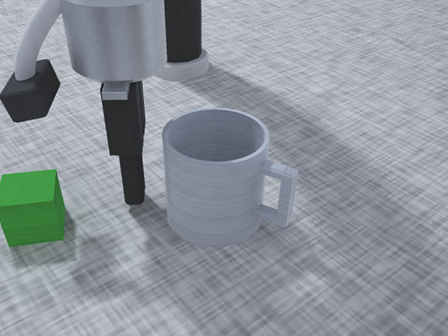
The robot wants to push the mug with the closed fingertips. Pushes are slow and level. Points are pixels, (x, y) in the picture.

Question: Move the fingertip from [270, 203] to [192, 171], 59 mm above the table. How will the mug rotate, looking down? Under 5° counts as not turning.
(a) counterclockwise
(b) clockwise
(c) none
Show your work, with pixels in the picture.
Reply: In the picture, it goes mostly left.
The center of mass is at [221, 184]. Projected to the push's height, it's at [221, 162].
The push's line passes below the center of mass.
Pushing left, below the center of mass, turns it clockwise.
Answer: b
